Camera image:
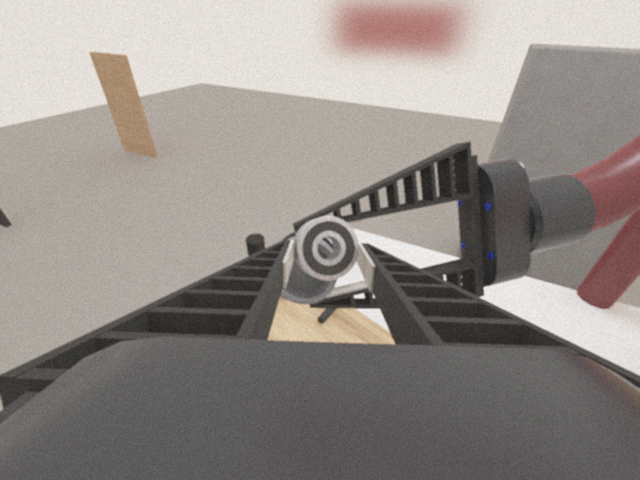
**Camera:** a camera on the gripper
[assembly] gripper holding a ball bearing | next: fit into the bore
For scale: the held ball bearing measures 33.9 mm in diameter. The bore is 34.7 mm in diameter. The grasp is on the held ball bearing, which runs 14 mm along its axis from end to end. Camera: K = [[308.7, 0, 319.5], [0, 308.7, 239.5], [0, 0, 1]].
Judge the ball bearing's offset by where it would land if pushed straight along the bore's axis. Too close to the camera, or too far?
Too close.

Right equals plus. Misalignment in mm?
10.1 mm

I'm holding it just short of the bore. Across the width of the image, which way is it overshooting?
To the right.

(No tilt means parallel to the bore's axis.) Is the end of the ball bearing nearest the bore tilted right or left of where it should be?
left

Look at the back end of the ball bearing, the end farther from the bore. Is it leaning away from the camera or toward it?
Toward it

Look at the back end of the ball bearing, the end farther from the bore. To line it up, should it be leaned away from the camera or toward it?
Away

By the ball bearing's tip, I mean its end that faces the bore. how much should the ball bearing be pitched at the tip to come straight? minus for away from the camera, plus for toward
+13°
